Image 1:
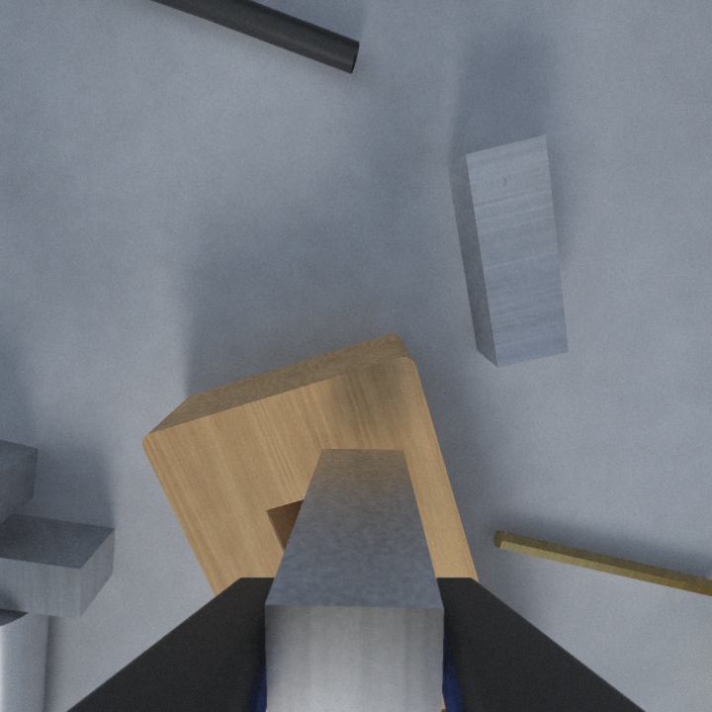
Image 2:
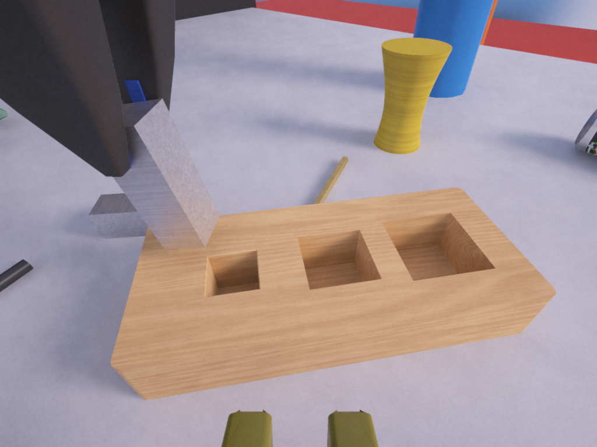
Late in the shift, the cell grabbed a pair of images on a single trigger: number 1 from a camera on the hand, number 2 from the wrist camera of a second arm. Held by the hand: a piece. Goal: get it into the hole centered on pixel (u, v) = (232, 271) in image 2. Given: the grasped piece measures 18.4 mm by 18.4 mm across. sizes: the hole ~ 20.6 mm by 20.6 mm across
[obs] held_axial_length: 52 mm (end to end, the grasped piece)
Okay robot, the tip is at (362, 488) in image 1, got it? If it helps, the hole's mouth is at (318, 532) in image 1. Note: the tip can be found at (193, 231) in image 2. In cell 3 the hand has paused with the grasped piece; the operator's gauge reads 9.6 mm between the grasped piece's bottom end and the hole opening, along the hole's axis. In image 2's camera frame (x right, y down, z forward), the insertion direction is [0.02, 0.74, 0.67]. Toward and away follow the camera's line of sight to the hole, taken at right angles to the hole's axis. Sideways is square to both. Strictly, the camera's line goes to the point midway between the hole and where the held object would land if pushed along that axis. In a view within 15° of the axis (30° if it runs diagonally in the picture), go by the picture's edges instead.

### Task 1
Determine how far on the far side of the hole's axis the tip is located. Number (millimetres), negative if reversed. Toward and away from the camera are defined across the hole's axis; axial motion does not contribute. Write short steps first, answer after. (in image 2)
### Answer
Image 2: tip at (193, 231), hole at (232, 271)
Image 1: tip at (362, 488), hole at (318, 532)
Let g be the gap along the axis, d the offset away from image 2's camera, and s the offset to the right in image 2
s ≈ -10.5 mm
In image 2 it looks 20.6 mm out along the axis: 0.66 g + 0.75 d + 0.04 s = 20.6
In image 1 it looks -10.2 mm out along the axis: 0.61 g - 0.49 d + 0.62 s = -10.2
Solving: g = 9.6 mm, d = 19.5 mm
Final answer: 19.5
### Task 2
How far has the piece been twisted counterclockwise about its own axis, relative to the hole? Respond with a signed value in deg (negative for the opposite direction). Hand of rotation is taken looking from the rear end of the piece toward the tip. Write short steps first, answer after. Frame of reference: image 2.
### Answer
Across its tip, its midline runs from (173, 232) to (213, 230)
Matched to the hole, that would run from (171, 237) to (214, 226)
So it's rolled about 18° clockwise
Final answer: -18
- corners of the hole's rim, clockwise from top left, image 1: (267, 510), (343, 488), (367, 554), (294, 574)
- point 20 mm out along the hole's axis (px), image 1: (310, 593)
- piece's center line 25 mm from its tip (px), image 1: (360, 547)
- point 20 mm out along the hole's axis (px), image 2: (223, 236)
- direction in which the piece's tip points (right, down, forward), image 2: [0.19, 0.71, 0.67]
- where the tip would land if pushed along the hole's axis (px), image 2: (198, 247)
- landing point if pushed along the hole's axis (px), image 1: (361, 467)
